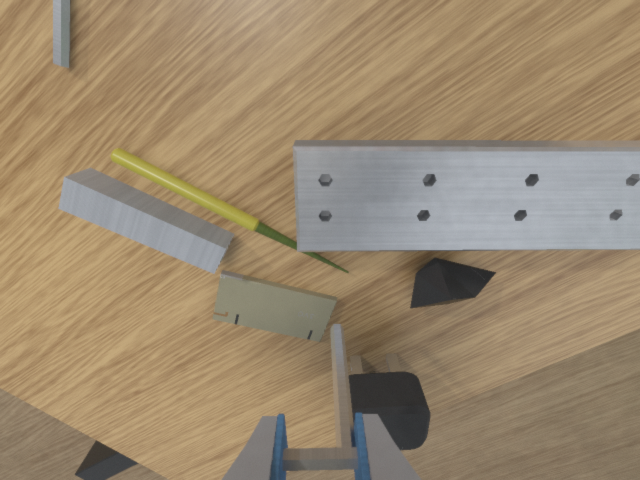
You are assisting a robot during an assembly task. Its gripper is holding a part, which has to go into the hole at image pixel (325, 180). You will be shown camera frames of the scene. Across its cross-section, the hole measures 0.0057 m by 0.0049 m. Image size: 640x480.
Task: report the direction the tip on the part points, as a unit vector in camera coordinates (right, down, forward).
[-0.02, -0.45, 0.89]

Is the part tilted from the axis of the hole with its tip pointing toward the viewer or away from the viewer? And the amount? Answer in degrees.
0 deg

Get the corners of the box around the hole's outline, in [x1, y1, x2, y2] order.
[318, 173, 332, 186]

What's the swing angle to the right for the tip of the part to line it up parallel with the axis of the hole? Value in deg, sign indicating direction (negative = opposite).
0

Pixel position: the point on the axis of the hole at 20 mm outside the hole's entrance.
[326, 197]

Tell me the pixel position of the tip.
[336, 327]

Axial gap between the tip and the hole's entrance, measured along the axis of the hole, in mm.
29.0 mm

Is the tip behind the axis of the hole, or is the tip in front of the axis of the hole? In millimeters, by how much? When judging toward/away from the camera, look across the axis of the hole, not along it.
48.0 mm behind

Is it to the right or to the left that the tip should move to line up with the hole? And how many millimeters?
0.0 mm

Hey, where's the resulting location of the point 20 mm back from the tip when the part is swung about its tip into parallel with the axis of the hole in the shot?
[340, 374]

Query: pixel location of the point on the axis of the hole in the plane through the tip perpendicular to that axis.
[327, 207]

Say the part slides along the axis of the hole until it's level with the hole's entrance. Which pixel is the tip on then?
[333, 282]
